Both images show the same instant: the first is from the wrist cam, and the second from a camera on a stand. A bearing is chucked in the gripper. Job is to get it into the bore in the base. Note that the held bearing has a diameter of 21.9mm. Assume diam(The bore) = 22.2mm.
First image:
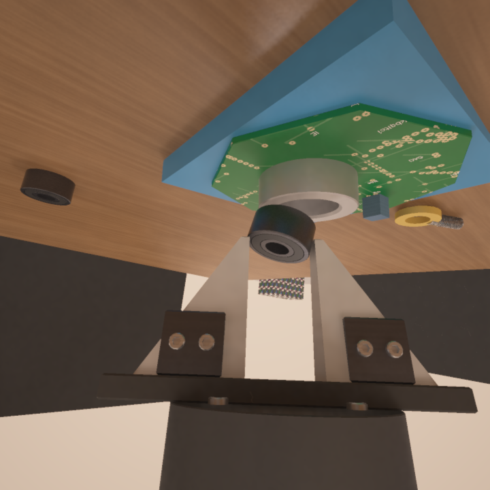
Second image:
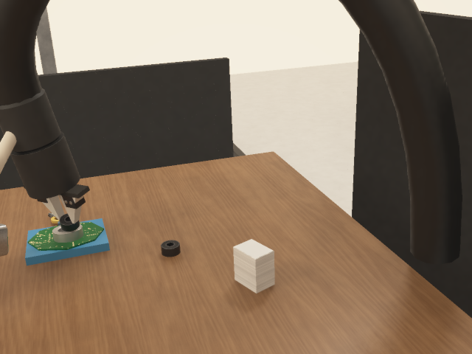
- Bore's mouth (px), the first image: (307, 210)
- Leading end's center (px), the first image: (284, 223)
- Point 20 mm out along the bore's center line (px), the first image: (307, 265)
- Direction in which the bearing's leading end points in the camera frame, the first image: [0.30, -0.86, 0.42]
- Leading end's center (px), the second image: (70, 225)
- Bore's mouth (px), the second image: (67, 228)
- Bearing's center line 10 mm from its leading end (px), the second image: (69, 219)
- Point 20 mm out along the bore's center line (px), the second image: (64, 212)
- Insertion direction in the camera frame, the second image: [0.07, 0.96, 0.28]
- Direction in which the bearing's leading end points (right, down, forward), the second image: [-0.02, 0.79, 0.61]
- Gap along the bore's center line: 6 mm
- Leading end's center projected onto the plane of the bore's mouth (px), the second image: (71, 229)
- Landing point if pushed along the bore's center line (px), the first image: (284, 208)

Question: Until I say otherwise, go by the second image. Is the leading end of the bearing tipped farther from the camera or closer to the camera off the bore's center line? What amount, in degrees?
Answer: Farther, 22°

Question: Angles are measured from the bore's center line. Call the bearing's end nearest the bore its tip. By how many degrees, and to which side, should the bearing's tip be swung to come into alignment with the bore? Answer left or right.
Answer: 2 degrees, left

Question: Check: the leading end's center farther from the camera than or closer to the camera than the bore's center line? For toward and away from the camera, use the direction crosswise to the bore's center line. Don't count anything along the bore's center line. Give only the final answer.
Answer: Closer

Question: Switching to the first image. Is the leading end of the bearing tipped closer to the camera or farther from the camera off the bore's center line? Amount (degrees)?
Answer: Farther, 18°

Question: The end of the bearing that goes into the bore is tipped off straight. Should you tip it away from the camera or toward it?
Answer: toward
